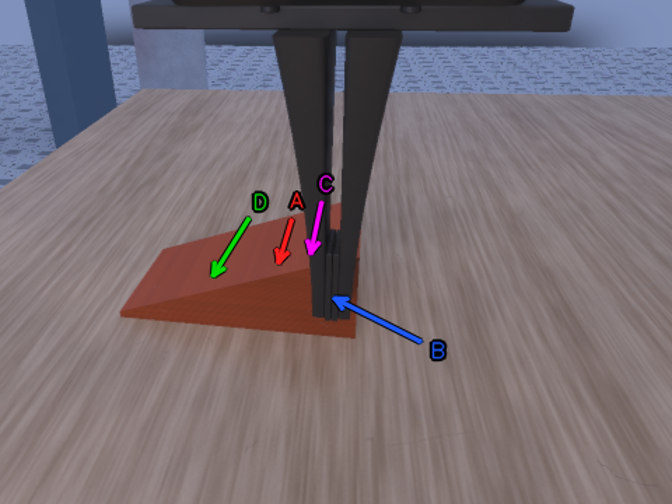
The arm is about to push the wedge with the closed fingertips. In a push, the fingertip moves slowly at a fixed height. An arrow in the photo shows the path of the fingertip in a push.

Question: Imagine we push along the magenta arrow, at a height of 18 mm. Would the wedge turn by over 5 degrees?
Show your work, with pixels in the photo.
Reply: The push goes from (321, 202) to (310, 253).
In the photo, it goes mostly down.
The center of mass is at (277, 269). Projected to the push's height, it's at (277, 259).
The push's line passes right of the center of mass.
Pushing down, right of the center of mass, turns it clockwise.
Answer: Yes.
